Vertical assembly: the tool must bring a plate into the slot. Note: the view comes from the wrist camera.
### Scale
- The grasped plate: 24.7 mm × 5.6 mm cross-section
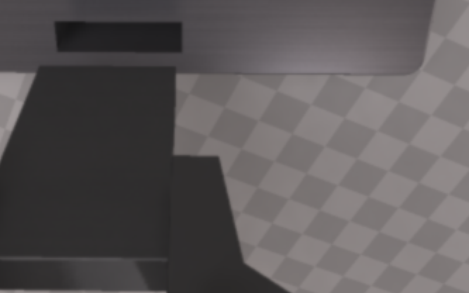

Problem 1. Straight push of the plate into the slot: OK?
Yes. It's lined up and straight, so slide it straight in.
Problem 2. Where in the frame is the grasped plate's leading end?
(108, 78)
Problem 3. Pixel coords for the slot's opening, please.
(118, 37)
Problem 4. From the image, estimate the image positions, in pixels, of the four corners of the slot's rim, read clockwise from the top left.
(53, 21), (182, 22), (182, 52), (57, 51)
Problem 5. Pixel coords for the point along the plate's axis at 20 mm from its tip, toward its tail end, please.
(95, 141)
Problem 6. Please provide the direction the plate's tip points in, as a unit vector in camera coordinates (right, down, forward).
[0.01, -0.52, 0.86]
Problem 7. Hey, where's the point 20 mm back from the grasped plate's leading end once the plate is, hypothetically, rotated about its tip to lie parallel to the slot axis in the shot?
(95, 141)
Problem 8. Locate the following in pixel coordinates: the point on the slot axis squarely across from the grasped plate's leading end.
(110, 78)
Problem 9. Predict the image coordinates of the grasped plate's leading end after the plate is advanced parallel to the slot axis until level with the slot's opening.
(117, 37)
